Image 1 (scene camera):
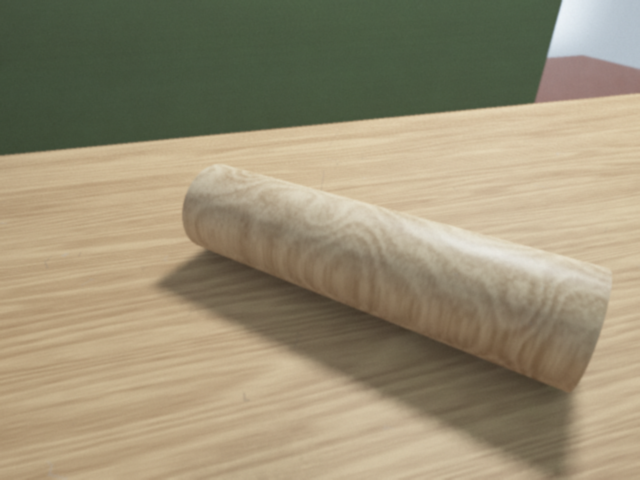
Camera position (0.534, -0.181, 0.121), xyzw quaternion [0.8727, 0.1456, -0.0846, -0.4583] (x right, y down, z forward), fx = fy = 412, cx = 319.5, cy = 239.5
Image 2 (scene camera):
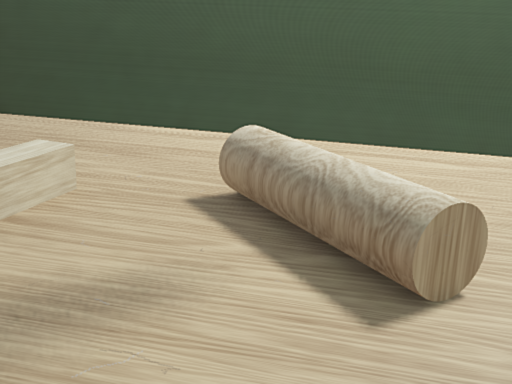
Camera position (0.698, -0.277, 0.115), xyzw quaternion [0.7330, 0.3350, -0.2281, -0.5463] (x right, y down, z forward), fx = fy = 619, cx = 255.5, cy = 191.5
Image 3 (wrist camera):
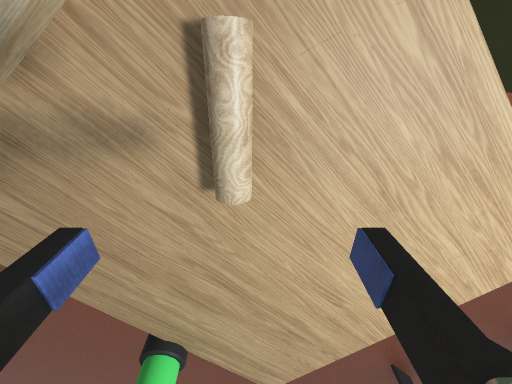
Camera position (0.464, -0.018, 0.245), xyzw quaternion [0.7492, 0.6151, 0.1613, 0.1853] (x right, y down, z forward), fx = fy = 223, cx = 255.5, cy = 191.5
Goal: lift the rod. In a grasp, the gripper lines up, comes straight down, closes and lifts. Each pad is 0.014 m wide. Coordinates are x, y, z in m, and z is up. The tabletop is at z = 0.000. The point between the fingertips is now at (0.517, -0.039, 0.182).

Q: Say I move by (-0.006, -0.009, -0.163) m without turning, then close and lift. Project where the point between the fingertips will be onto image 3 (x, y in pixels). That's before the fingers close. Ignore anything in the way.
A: (232, 130)

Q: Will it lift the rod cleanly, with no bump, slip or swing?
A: Yes.

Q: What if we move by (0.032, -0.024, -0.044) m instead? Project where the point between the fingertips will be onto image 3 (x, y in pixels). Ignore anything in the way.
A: (207, 240)

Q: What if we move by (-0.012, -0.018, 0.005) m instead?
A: (161, 232)
